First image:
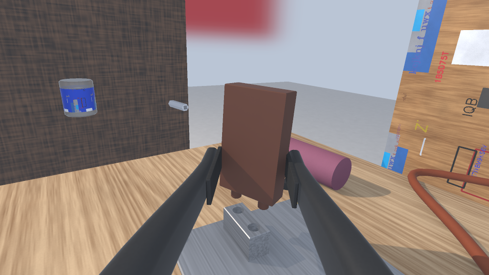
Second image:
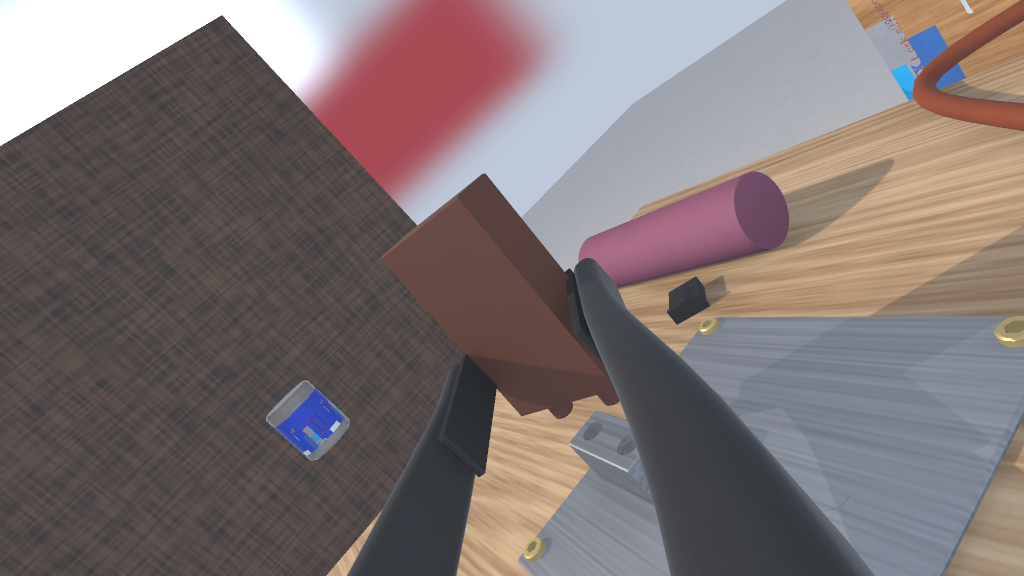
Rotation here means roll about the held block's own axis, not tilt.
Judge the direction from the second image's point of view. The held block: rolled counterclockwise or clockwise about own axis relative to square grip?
Clockwise
